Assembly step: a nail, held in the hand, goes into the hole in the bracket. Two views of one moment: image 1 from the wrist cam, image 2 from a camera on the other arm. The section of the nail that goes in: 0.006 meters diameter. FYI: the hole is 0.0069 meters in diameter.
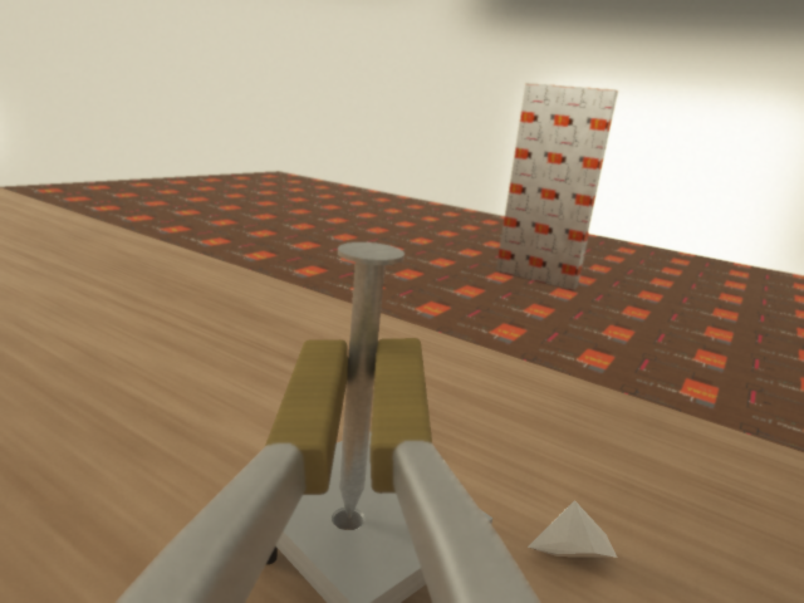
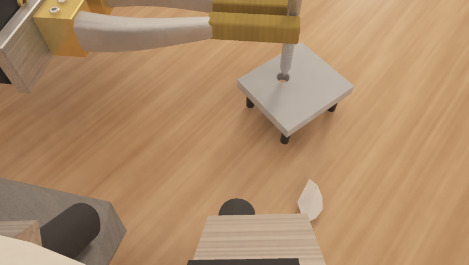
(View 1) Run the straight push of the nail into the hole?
Yes. It's lined up and straight, so guide it straight in.
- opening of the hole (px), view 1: (348,518)
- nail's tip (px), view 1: (349,517)
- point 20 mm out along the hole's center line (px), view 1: (354,446)
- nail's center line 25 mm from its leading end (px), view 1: (356,425)
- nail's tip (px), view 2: (283,77)
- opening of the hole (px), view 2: (283,77)
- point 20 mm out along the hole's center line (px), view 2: (286,51)
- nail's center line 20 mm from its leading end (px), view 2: (287,51)
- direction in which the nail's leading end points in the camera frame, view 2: [0.02, 0.52, 0.85]
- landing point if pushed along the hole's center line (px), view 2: (283,77)
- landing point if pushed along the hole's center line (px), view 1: (349,517)
